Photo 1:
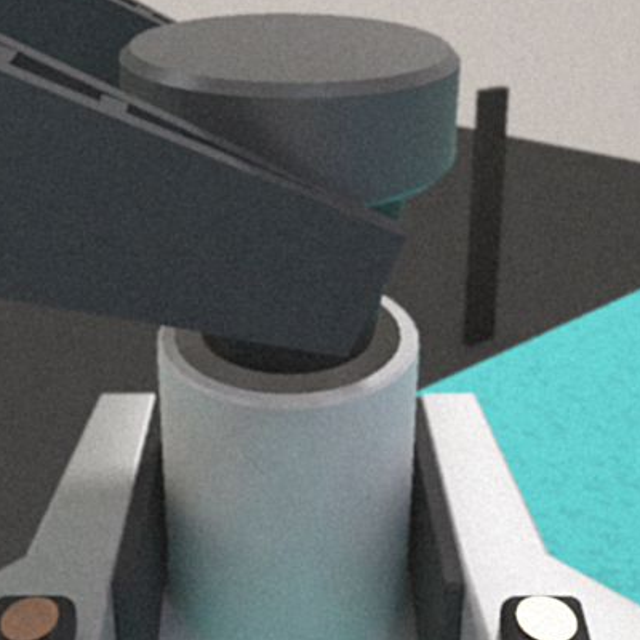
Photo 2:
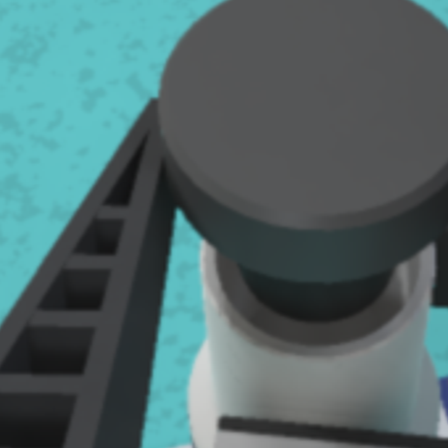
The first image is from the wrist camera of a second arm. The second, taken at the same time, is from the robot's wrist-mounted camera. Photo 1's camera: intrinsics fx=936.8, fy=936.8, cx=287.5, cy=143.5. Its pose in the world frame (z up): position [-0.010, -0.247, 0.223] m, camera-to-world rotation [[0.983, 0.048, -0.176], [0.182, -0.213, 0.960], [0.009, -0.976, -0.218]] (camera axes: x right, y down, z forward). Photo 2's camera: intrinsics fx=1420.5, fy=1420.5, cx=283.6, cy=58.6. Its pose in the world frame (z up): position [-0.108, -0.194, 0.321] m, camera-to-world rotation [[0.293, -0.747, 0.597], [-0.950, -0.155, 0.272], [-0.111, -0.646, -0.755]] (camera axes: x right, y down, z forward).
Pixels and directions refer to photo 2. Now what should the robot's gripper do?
It's lined up and straight, so guide it straight in.
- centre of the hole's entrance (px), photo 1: (288, 329)
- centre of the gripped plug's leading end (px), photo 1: (287, 327)
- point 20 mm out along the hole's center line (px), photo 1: (288, 148)
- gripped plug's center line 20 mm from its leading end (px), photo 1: (289, 145)
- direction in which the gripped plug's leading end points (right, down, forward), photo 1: [-0.01, 0.95, 0.32]
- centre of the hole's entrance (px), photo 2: (317, 253)
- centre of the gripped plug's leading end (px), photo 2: (316, 253)
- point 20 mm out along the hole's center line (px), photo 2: (320, 152)
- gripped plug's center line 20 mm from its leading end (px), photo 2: (318, 149)
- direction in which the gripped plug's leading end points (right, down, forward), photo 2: [0.01, 0.64, 0.77]
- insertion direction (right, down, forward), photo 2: [0.01, 0.63, 0.77]
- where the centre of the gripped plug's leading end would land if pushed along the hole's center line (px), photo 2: (316, 254)
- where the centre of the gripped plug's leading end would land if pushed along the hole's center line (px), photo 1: (287, 329)
